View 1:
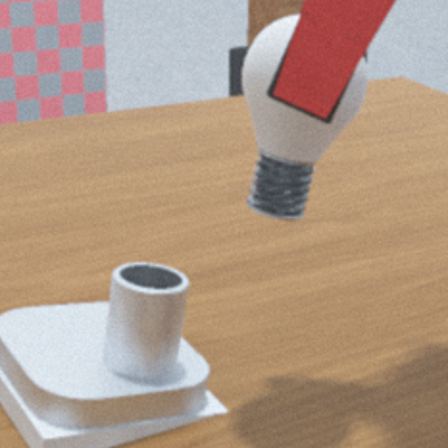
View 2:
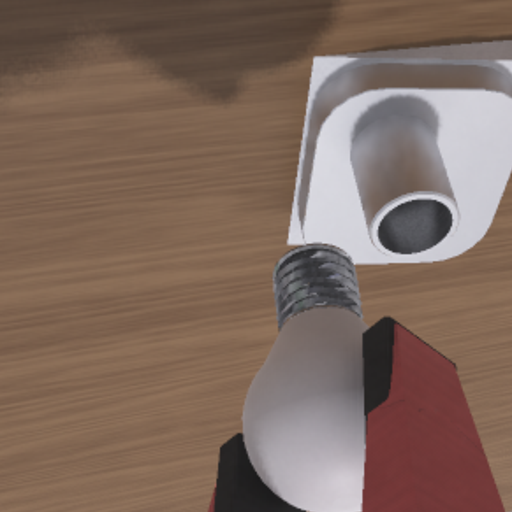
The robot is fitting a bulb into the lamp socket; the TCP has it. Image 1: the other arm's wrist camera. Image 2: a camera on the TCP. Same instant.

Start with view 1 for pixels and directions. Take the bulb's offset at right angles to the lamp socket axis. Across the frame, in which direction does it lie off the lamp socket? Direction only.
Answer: right
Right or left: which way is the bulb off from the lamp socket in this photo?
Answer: It's off to the right.
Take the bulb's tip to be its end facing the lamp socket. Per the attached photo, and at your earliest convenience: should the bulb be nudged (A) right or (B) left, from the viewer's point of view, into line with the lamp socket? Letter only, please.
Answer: B
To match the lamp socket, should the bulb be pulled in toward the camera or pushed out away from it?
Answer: Pulled in
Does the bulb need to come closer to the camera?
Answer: Yes.
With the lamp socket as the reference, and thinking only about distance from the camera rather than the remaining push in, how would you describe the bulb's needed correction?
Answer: Closer to the camera
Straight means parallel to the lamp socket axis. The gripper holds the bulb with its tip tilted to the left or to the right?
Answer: The tip is tilted to the left.
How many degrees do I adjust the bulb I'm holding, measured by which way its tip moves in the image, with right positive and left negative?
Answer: 3°
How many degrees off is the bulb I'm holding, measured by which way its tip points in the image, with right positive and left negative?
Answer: -3°
